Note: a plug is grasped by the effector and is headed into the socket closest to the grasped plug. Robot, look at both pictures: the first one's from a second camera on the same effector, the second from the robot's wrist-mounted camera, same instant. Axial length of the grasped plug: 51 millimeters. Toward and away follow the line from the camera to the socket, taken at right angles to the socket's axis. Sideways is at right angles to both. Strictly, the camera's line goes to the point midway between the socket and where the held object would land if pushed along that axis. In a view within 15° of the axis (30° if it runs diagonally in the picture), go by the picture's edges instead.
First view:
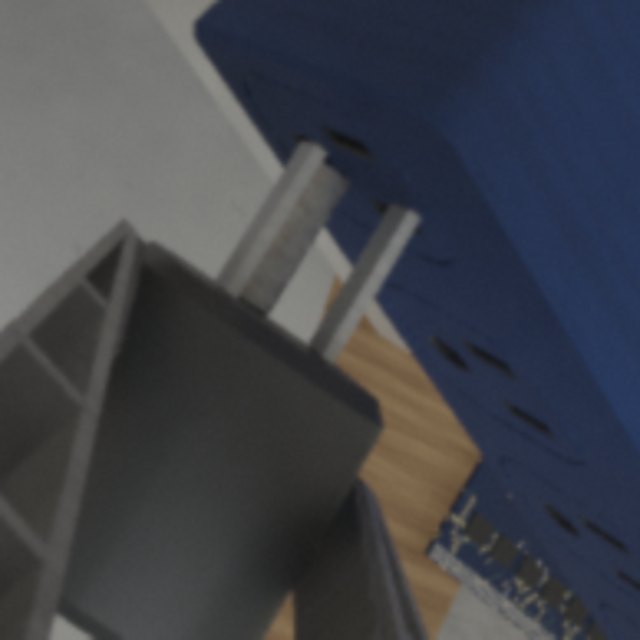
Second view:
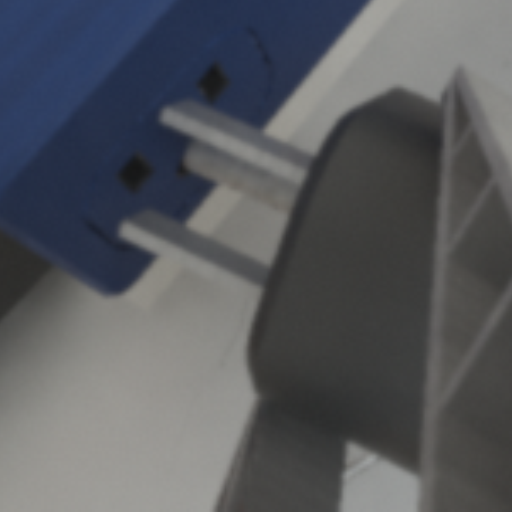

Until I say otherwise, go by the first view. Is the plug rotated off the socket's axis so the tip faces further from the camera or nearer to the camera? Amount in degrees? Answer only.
Nearer, 11°
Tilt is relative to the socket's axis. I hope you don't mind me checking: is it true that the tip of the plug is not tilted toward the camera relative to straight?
No
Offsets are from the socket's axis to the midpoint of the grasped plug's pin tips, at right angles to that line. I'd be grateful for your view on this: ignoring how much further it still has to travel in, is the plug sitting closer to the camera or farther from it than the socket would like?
closer
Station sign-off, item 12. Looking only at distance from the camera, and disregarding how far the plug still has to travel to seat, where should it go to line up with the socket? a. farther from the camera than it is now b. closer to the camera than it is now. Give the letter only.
a
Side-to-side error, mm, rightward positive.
0.7 mm
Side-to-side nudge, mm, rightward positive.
-0.7 mm
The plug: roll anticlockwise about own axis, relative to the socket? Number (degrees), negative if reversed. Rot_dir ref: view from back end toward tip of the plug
26
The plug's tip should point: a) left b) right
b
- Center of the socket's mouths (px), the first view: (344, 167)
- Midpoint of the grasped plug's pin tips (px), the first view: (348, 172)
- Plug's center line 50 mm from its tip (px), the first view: (100, 577)
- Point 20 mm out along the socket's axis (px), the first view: (230, 294)
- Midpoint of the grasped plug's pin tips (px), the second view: (171, 155)
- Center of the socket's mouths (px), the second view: (185, 140)
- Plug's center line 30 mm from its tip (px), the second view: (413, 267)
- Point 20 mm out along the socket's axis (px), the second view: (313, 251)
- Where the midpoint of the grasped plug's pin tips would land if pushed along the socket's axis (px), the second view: (162, 147)
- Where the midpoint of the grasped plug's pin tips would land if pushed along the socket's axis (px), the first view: (356, 163)
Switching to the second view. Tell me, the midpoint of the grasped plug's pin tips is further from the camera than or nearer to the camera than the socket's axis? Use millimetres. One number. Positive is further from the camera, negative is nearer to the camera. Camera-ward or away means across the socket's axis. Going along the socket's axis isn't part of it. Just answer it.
-4.3
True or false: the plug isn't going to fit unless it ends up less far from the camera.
False
